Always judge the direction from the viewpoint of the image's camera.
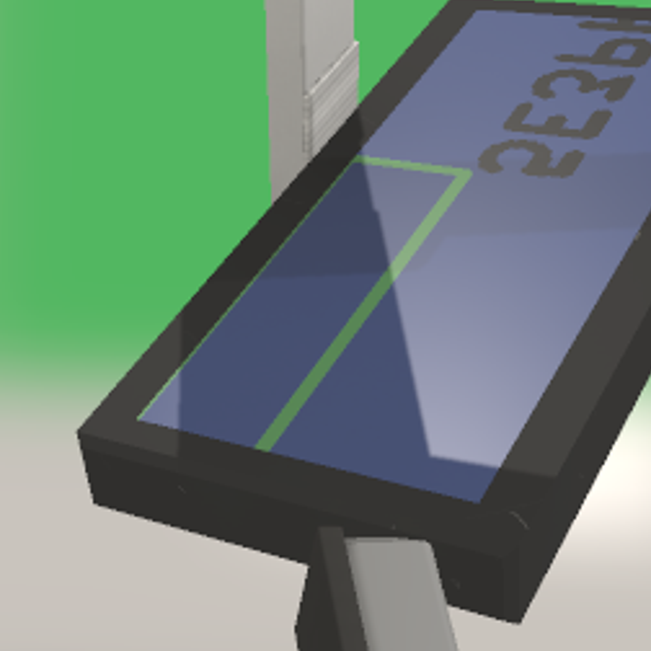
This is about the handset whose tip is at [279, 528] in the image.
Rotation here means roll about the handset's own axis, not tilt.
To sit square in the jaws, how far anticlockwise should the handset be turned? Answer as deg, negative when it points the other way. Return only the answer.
-5
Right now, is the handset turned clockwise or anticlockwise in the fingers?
Anticlockwise
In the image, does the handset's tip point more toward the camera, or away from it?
Toward
